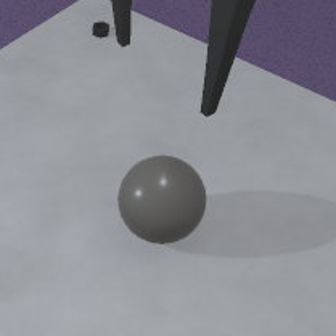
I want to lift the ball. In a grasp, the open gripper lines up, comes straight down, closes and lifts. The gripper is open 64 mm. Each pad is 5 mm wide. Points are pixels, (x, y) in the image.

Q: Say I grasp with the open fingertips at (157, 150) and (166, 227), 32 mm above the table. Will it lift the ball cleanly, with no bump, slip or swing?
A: Yes.
